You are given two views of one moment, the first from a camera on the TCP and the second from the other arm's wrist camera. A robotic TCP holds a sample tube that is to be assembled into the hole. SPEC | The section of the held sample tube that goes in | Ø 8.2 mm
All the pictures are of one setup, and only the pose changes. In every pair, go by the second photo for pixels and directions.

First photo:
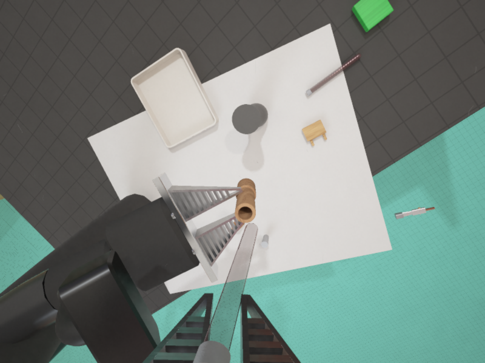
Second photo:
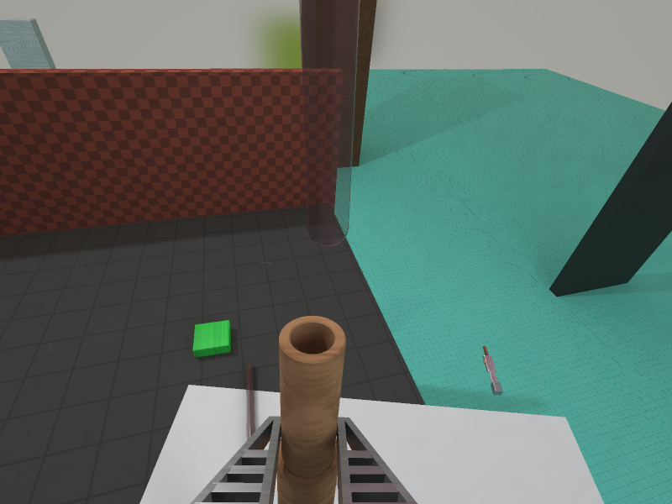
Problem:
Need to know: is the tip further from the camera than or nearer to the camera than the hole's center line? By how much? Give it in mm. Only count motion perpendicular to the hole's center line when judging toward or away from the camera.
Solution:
4 mm further
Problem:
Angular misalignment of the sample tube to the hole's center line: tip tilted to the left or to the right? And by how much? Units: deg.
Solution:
3° right
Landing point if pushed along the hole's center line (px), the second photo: [323, 324]

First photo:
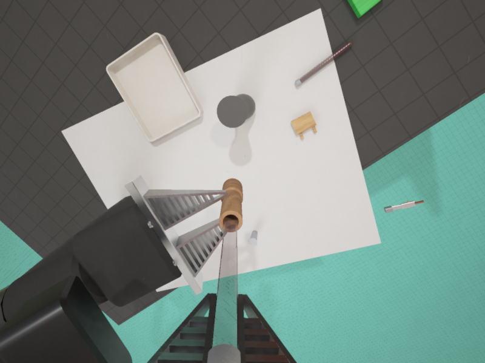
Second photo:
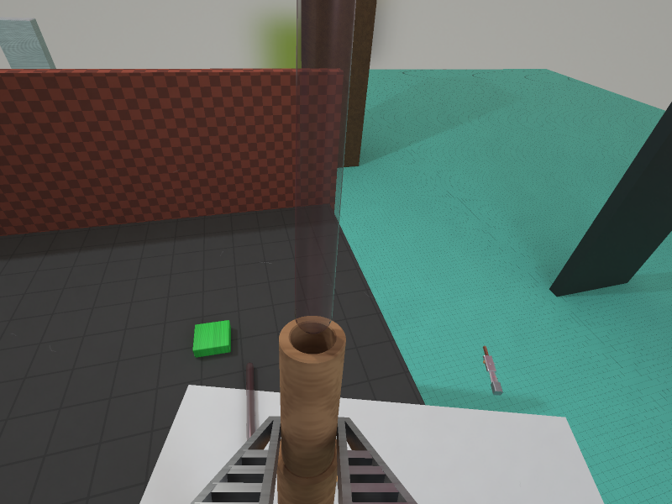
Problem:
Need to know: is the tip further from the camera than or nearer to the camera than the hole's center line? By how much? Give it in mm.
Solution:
0 mm
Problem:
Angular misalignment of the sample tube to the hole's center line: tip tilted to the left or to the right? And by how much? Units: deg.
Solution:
0°
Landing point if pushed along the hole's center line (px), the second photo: [312, 336]

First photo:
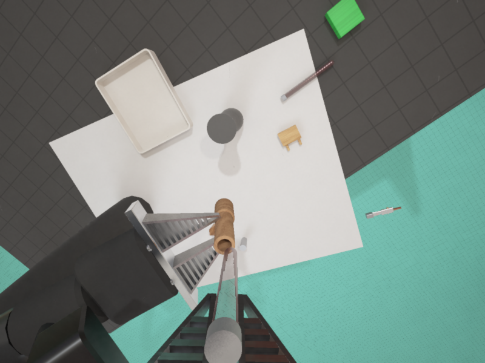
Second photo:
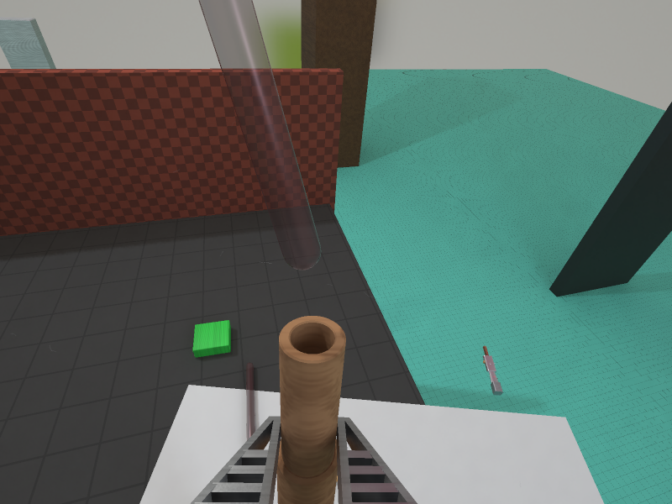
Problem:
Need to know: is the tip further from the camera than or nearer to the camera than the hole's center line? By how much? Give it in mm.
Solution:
5 mm further
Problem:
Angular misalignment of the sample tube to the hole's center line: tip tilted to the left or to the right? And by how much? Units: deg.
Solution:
17° right
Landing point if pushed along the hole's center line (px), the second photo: [305, 320]

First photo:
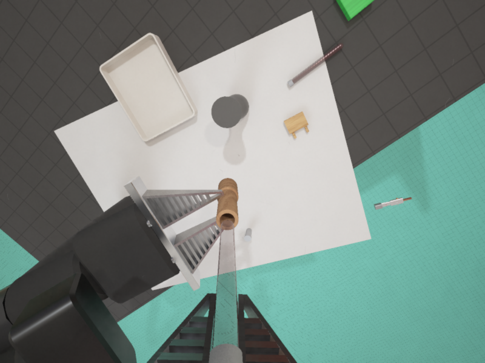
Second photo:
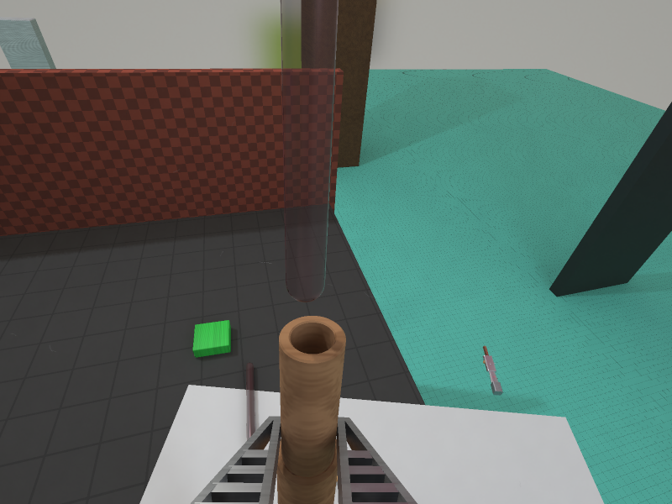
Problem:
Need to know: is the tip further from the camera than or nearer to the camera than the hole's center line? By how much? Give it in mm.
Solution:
1 mm further
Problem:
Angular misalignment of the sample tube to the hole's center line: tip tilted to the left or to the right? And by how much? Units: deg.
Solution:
0°
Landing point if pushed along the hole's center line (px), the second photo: [304, 332]

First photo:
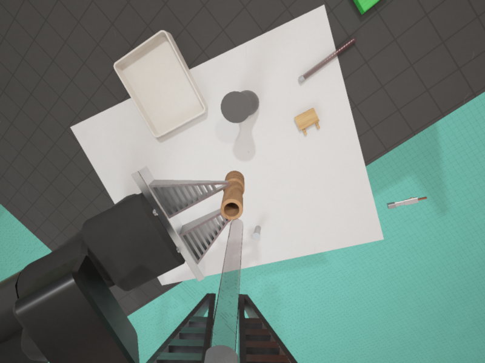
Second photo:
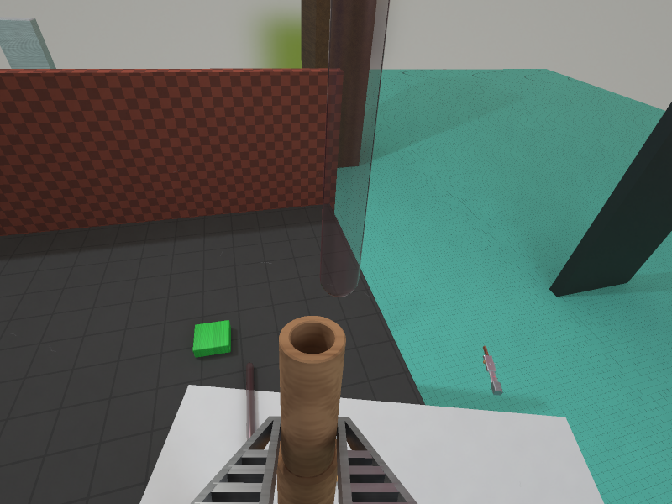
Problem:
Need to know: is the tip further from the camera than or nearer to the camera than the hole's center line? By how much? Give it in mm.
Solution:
2 mm further
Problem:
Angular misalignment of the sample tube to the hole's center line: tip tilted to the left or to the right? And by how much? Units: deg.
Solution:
0°
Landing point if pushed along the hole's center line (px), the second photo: [334, 331]
